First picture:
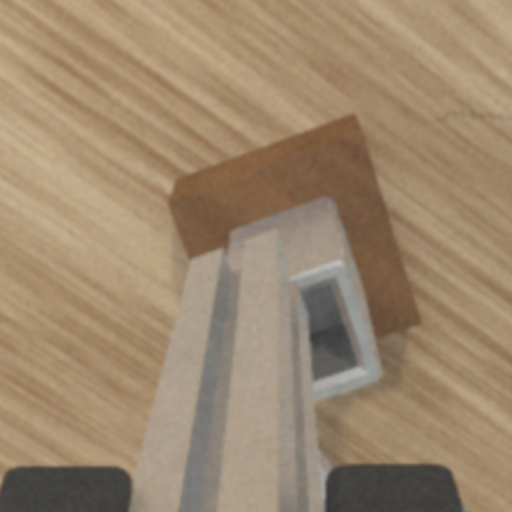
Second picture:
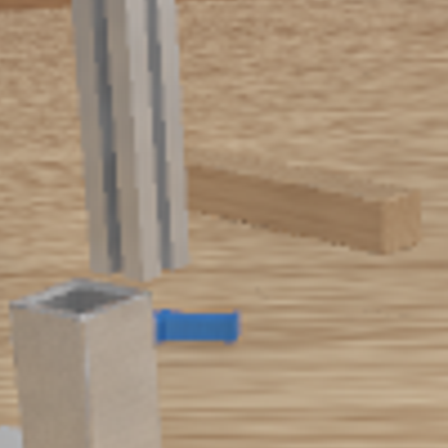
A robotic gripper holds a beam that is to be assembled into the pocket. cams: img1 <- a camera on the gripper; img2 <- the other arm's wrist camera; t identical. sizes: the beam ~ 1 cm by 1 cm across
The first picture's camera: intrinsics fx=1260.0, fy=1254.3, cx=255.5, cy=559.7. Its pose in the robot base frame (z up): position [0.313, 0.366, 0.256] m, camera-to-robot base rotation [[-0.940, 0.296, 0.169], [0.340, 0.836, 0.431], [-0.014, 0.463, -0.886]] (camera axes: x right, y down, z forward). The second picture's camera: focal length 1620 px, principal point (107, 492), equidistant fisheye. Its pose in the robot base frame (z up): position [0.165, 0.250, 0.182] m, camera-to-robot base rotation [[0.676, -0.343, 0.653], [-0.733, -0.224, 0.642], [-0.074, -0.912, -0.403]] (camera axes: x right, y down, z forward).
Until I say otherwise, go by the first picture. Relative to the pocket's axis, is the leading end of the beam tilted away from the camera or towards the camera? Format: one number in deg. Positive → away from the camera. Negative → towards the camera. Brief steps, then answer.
Leading end at (249, 286)
50 mm back along its center line: (237, 454)
If it were straight, that would be at (237, 465)
The difference has a component of 10.3 px towards the camera
At about 12.25 px/mm, that's 10.3 / 12.25 = 0.8 mm
Its rear end leans asin(0.8 / 50) = 1° that way, so its leading end points away from the camera
So: 1

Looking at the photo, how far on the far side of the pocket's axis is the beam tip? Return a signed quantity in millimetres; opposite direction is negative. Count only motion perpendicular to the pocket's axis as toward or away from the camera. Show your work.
The first picture: leading end at (249, 286), pocket at (302, 343)
The second picture: leading end at (140, 267), pocket at (80, 296)
Let g be the gap along the axis, d the offset away from the first picture's camera, and s the offset to the right in the first picture
s ≈ -5.9 mm
In the first picture it looks -6.5 mm out along the axis: 0.31 g + 0.95 d + 0.06 s = -6.5
In the second picture it looks 3.3 mm out along the axis: 0.96 g + 0.26 d - 0.13 s = 3.3
Solving: g = 4.8 mm, d = -8.0 mm
So: -8.0

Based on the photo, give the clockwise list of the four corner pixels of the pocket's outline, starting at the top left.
(243, 316), (331, 285), (359, 369), (274, 398)

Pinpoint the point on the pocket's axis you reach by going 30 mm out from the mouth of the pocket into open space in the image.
(307, 439)

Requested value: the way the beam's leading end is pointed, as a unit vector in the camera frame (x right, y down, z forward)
[0.01, -0.45, 0.89]

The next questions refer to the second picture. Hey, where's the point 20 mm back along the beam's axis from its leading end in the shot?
(131, 130)

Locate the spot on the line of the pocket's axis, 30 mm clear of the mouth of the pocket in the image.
(63, 93)

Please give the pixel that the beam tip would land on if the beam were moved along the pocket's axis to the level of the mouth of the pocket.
(142, 300)

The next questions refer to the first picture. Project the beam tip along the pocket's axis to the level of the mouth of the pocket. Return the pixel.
(250, 275)

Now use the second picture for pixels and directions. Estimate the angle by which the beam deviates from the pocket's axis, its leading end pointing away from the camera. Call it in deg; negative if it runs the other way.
1

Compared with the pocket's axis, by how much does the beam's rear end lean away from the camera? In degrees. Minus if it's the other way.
-1

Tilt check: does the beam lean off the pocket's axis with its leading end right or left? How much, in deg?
0 degrees
